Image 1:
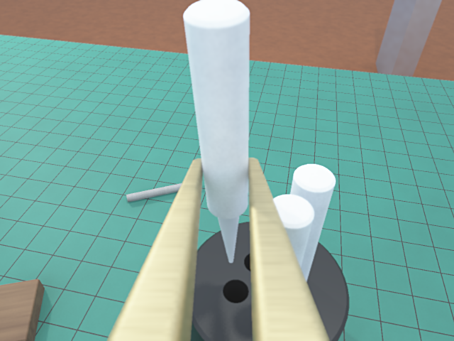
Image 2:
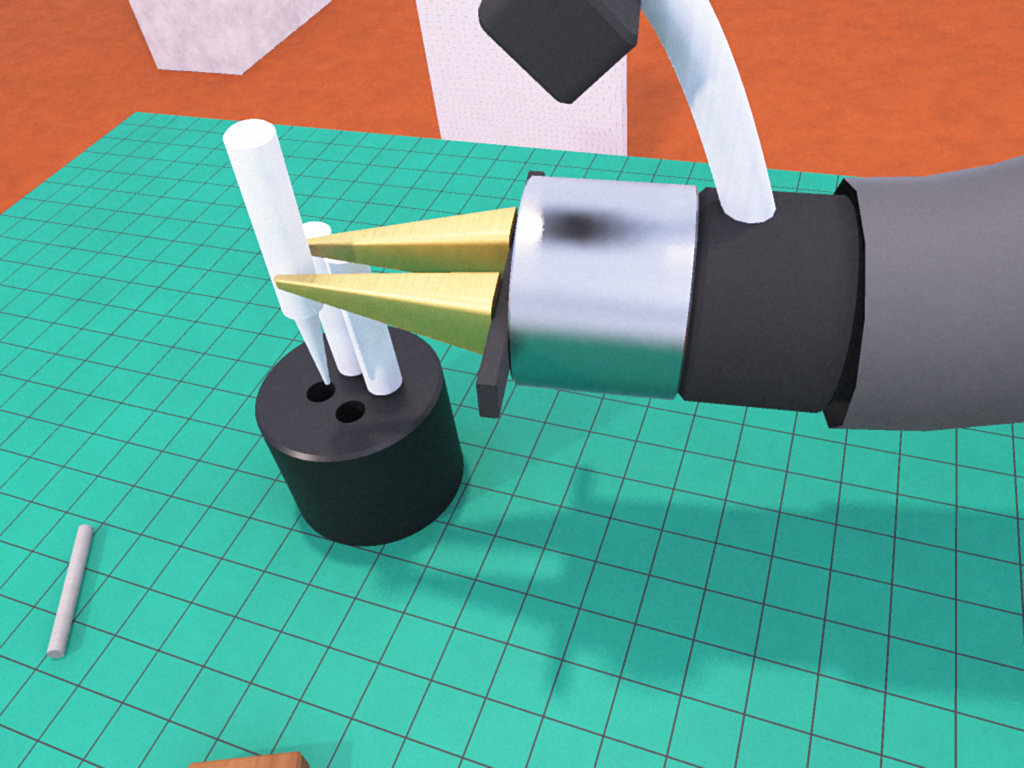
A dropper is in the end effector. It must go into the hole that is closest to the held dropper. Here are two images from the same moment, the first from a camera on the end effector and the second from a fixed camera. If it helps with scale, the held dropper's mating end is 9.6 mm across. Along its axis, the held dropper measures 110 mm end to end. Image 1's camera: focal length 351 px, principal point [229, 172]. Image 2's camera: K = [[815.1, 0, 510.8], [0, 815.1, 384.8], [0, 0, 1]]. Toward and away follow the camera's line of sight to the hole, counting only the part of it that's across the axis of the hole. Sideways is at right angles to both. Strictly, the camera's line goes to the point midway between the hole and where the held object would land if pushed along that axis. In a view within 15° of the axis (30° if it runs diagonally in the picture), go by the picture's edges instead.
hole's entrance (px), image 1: [235, 291]
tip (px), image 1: [231, 261]
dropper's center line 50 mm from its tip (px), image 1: [226, 186]
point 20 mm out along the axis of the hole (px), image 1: [237, 267]
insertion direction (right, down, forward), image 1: [-0.01, 0.75, 0.66]
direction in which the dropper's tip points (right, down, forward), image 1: [0.03, 0.70, 0.72]
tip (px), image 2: [327, 382]
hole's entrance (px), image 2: [350, 411]
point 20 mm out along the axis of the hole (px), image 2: [337, 377]
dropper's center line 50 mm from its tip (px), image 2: [297, 286]
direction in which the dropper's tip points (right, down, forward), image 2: [0.04, 0.66, 0.75]
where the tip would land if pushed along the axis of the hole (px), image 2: [340, 416]
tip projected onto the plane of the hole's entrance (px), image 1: [230, 284]
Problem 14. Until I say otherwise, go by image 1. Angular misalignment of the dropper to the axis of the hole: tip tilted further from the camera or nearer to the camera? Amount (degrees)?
further, 4.5°
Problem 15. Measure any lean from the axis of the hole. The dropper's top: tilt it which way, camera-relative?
Away from the camera.
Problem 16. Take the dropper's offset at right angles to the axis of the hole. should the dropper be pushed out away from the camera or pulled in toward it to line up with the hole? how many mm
pulled in toward the camera, 3.4 mm
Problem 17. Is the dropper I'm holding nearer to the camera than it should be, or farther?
It's farther than it should be.
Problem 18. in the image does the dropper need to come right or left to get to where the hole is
right
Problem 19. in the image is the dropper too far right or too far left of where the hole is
too far left
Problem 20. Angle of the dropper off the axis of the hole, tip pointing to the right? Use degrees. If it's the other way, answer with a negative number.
2.5
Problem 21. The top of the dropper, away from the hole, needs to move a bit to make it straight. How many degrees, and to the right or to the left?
2.5° to the right
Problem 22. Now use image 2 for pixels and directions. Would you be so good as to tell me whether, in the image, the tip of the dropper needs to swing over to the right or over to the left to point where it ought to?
It needs to swing 2.4° over to the right.
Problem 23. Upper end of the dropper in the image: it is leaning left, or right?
right
